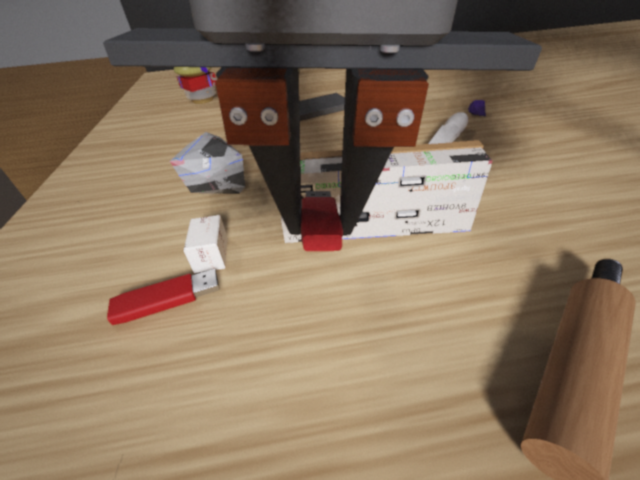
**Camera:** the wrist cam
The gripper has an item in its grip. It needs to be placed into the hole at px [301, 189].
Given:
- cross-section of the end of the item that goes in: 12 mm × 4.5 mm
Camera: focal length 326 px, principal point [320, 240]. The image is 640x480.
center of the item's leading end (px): [318, 195]
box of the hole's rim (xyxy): [288, 184, 313, 193]
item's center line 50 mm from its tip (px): [322, 242]
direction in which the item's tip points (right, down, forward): [-0.04, -0.46, 0.89]
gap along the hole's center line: 8.1 mm
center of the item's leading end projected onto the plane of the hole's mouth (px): [317, 186]
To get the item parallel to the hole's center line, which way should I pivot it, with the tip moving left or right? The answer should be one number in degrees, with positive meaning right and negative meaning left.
0.4
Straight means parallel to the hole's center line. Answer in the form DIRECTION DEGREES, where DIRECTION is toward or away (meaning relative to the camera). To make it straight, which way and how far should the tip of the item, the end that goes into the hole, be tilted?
toward 14.2
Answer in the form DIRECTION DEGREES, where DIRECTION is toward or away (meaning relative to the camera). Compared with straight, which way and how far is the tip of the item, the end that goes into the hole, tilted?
away 14.2
